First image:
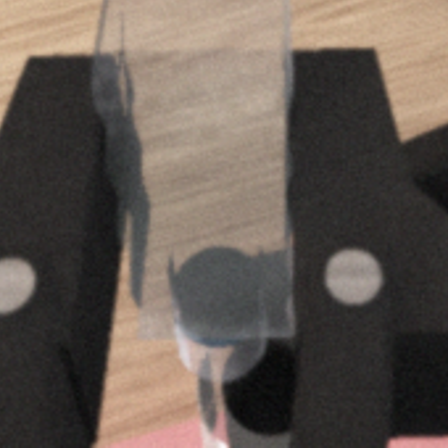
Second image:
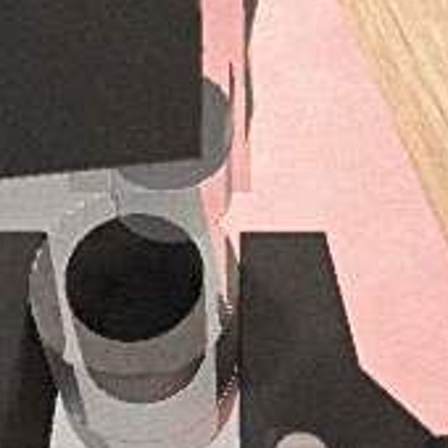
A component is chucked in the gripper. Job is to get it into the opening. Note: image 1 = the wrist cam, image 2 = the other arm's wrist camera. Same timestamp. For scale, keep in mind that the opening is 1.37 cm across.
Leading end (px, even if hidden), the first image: [222, 336]
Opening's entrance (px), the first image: [272, 380]
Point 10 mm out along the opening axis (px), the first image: [270, 344]
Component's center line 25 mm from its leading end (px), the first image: [213, 232]
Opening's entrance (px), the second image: [134, 274]
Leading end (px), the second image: [172, 189]
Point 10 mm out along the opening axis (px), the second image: [126, 220]
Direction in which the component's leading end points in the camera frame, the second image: [0.01, 0.69, 0.73]
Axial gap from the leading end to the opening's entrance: 4.8 mm
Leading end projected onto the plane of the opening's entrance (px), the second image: [174, 215]
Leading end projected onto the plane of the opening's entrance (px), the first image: [224, 353]

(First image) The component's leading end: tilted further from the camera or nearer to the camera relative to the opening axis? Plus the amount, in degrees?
0°

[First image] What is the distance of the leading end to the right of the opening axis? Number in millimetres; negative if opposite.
-6.2

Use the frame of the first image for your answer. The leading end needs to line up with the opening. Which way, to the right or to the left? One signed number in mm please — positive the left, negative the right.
-6.2

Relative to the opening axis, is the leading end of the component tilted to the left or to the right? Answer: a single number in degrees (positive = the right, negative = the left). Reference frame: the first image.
-1

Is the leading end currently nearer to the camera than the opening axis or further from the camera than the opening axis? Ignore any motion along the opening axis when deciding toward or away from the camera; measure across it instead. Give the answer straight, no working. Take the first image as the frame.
Further

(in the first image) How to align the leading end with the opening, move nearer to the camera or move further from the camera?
Nearer
